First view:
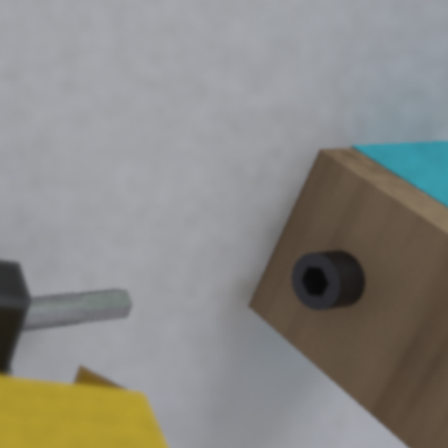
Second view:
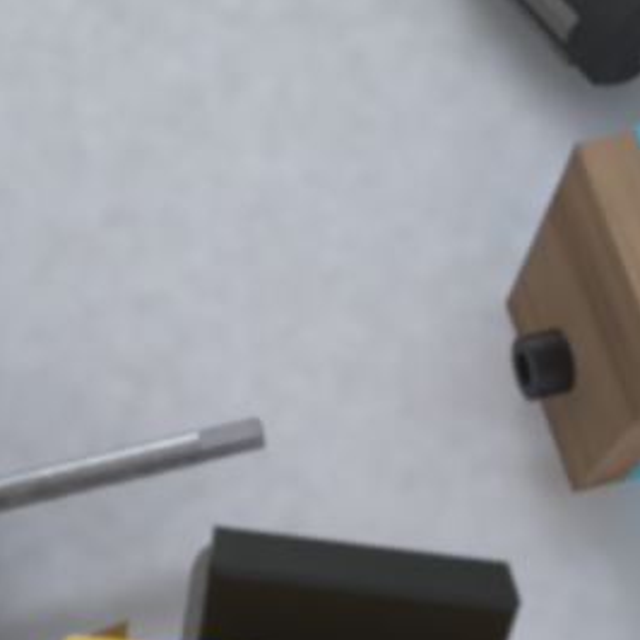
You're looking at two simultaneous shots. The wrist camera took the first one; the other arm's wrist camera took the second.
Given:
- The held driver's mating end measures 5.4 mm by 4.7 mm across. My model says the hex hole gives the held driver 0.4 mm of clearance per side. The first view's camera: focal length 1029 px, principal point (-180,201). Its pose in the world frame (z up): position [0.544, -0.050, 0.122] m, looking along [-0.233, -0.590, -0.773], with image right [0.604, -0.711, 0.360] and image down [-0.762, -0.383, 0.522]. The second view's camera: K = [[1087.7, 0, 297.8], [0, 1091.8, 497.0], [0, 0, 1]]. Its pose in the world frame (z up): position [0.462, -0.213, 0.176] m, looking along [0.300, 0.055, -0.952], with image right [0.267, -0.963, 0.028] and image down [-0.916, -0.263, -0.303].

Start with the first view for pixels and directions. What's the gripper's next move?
It's lined up and straight, so guide it straight in.
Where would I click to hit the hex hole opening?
(314,281)
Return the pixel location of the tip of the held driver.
(123,302)
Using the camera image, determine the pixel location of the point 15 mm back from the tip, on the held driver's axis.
(49,311)
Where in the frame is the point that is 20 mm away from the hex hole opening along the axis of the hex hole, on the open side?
(232,291)
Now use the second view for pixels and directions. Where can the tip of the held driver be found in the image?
(262,432)
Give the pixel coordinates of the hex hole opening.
(523,369)
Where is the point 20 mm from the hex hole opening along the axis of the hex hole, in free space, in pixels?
(405,397)
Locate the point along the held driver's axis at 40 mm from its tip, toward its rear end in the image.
(10,492)
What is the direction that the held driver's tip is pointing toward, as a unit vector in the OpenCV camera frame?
[0.97, -0.24, 0.10]
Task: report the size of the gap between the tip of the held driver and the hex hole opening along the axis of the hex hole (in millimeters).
43.7 mm
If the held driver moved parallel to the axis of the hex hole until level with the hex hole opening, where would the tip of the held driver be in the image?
(523,369)
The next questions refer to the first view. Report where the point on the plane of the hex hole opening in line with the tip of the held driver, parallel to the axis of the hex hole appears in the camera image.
(314,280)
